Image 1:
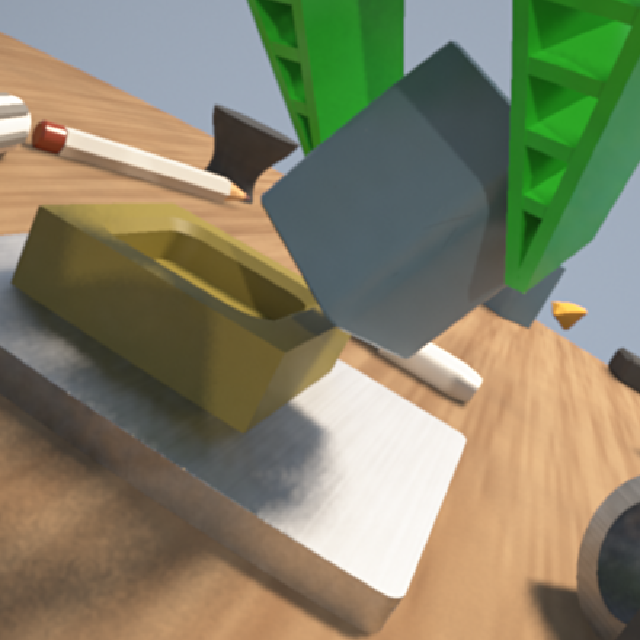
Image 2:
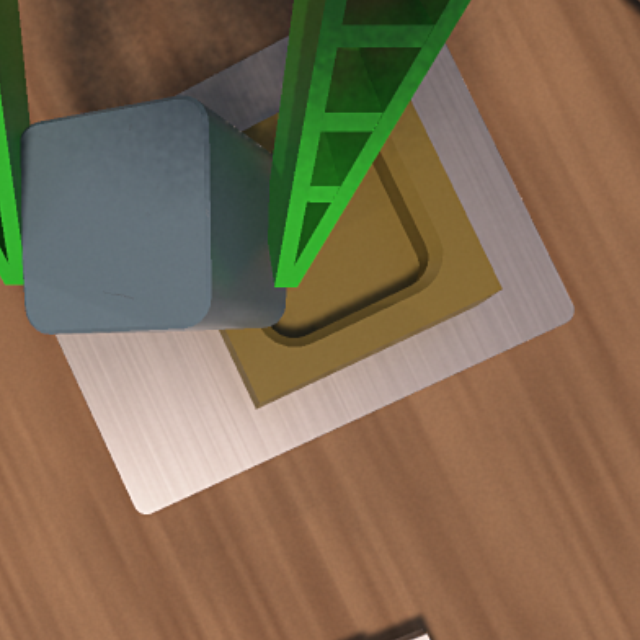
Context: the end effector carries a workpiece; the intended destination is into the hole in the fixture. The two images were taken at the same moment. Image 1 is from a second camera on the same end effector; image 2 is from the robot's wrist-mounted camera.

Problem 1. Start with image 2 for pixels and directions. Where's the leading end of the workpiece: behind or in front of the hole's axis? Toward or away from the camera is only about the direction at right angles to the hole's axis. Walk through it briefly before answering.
Image 2: leading end at [207, 248], hole at [323, 231]
Image 1: leading end at [335, 280], hole at [217, 262]
Let g be the gap along the axis, d the offset away from image 2's camera, and s the offset to the right in image 2
s ≈ -19.6 mm
In image 2 it looks -9.4 mm out along the axis: 0.32 g + 0.93 d + 0.19 s = -9.4
In image 1 it looks 5.5 mm out along the axis: 0.97 g - 0.13 d + 0.21 s = 5.5
Solving: g = 8.7 mm, d = -9.1 mm
So: In front

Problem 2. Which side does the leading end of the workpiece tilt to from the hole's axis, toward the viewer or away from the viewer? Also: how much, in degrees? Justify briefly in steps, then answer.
Leading end at [207, 248]
30 mm back along its center line: [135, 229]
If it were straight, that would be at [205, 184]
The difference has a component of 51.9 px toward the viewer
At about 7.28 px/mm, that's 51.9 / 7.28 = 7.1 mm
Its top leans asin(7.1 / 30) = 14° that way, so its leading end points away from the viewer
So: Away, 14 degrees

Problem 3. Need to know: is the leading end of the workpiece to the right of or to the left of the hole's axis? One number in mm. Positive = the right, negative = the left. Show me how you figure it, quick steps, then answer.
Leading end at [207, 248], hole at [323, 231]
Gap along the axis ≈ 8.6 mm
Pushed straight in, it lands at [208, 261]
Its miss has a component of 106.5 px to the left
Scale that way ≈ 5.44 px/mm
Offset = 106.5 / 5.44 = 19.6 mm
So: -19.6

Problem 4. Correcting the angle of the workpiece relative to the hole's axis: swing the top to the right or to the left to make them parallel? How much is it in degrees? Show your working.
Leading end at [207, 248]
30 mm back along its center line: [135, 229]
If it were straight, that would be at [205, 184]
The difference has a component of 61.4 px to the left
At about 7.12 px/mm, that's 61.4 / 7.12 = 8.6 mm
Its top leans asin(8.6 / 30) = 17° that way, so its leading end points to the right
So: Right, 17 degrees

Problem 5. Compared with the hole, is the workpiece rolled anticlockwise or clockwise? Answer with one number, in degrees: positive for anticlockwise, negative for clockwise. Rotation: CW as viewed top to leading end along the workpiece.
-26

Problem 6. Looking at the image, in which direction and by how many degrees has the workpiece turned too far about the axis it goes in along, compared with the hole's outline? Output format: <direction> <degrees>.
clockwise 26
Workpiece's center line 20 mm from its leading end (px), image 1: [432, 202]
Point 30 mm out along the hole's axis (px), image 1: [296, 107]
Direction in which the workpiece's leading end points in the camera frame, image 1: [-0.78, 0.56, 0.28]
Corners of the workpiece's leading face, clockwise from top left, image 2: [135, 176], [284, 155], [283, 323], [140, 329]
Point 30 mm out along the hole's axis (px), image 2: [352, 166]
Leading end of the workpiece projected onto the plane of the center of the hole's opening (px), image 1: [310, 325]
